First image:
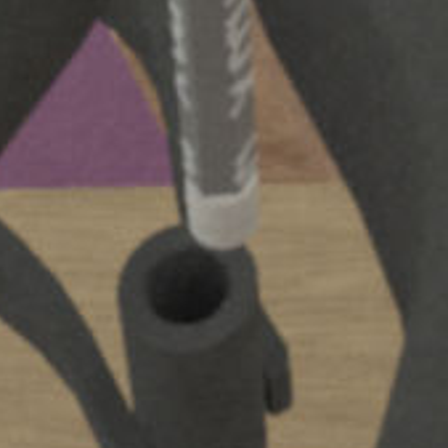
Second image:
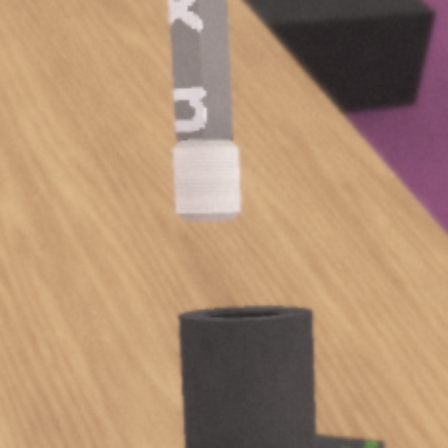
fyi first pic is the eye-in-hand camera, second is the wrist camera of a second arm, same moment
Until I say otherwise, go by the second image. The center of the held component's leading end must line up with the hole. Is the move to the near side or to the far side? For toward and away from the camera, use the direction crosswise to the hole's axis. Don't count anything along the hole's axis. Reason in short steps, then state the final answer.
The second image: leading end at x=208, y=220, hole at x=245, y=312
The first image: leading end at x=224, y=222, hole at x=187, y=284
Let g be the gap along the axis, d the offset away from the second image's camera, and s the offset to the right in the second image
s ≈ -4.1 mm
In the second image it looks 11.7 mm out along the axis: 0.99 g + 0.11 d = 11.7
In the first image it looks 5.8 mm out along the axis: 0.55 g - 0.76 d - 0.35 s = 5.8
Solving: g = 11.5 mm, d = 2.6 mm
Answer: near side
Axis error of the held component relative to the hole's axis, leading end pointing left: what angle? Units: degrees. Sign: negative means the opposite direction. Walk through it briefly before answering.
Leading end at x=208, y=220
20 mm back along its center line: x=200, y=55
If it were straight, that would be at x=201, y=55
The difference has a component of 0.6 px left
At about 8.23 px/mm, that's 0.6 / 8.23 = 0.1 mm
Its tail end leans asin(0.1 / 20) = 0° that way
Answer: 0
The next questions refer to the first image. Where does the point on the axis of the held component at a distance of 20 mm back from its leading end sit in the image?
x=216, y=108
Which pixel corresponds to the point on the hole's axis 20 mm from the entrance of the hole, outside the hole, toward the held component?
x=177, y=178
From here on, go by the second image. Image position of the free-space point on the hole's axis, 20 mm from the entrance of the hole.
x=239, y=149
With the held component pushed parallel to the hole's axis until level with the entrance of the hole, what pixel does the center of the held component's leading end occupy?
x=213, y=311
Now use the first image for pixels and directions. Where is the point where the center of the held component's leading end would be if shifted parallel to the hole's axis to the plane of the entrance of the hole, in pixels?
x=229, y=282
